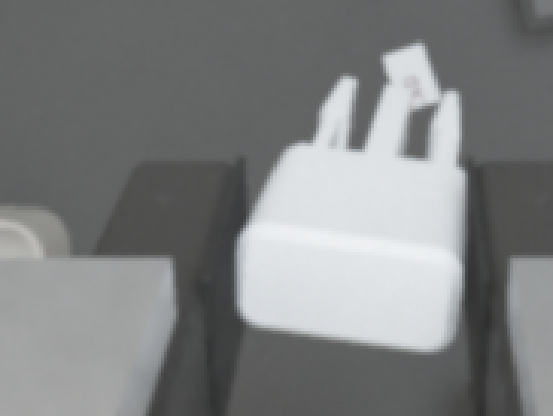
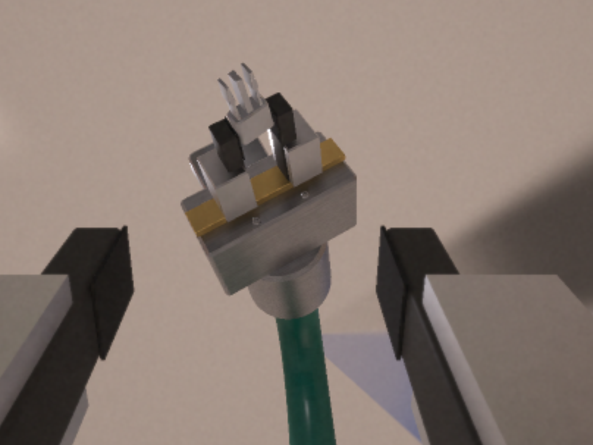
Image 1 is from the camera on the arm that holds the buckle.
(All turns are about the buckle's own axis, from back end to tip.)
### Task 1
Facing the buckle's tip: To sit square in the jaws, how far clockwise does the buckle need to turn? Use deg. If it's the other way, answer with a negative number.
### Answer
6
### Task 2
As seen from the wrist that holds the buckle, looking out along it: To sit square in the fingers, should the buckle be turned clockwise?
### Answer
No
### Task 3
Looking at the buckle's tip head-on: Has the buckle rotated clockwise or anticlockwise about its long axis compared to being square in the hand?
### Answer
Anticlockwise
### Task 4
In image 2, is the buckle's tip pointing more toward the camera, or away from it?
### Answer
Toward
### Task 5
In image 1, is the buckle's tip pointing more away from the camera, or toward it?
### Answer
Away
